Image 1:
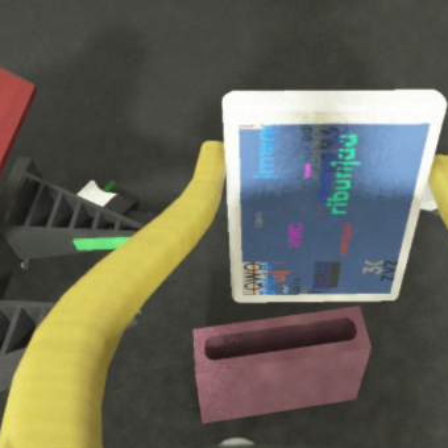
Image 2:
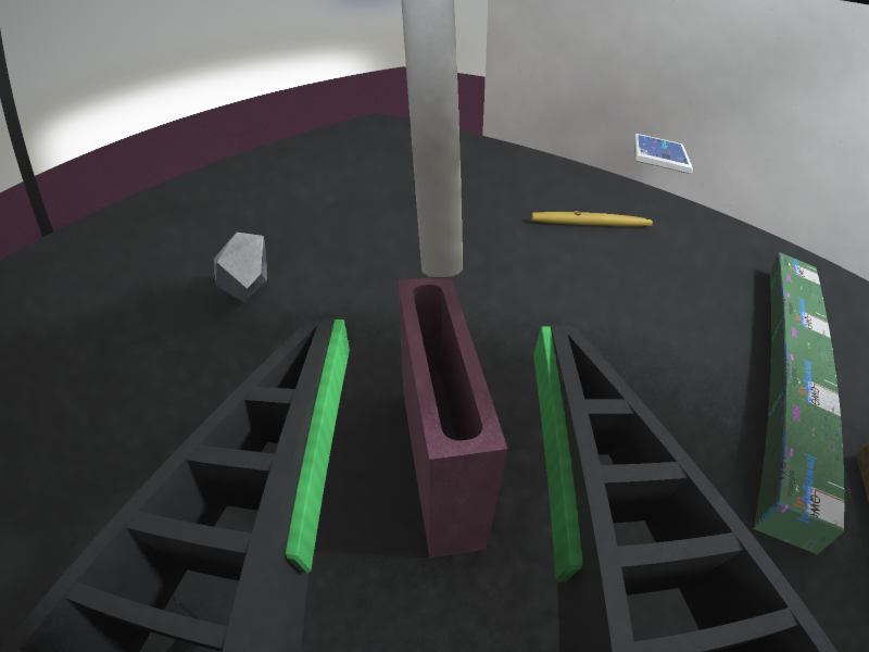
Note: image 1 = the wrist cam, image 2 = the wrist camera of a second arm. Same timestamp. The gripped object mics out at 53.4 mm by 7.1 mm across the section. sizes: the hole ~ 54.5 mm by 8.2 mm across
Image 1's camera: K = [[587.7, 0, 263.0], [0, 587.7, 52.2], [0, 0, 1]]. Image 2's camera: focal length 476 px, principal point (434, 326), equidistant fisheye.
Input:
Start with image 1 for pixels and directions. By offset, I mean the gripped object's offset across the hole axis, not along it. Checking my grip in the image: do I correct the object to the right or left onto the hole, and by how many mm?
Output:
Left, 9.4 mm
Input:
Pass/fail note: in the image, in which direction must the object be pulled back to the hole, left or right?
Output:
Left
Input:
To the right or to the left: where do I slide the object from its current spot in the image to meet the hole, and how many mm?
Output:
To the left, 9.4 mm
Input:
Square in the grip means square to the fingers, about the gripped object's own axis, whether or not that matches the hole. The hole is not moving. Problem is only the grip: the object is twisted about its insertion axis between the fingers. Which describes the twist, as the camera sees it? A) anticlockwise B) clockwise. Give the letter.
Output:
A
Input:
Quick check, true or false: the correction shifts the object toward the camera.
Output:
True
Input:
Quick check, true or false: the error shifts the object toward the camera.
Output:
False
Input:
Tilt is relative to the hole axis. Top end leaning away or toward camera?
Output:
away
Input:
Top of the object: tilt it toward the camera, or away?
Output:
Toward
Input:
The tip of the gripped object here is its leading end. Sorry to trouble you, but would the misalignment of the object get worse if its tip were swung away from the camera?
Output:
No
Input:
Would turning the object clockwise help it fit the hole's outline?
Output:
No.
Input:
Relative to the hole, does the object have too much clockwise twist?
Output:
Yes.
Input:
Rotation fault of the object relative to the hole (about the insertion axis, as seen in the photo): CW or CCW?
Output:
CW
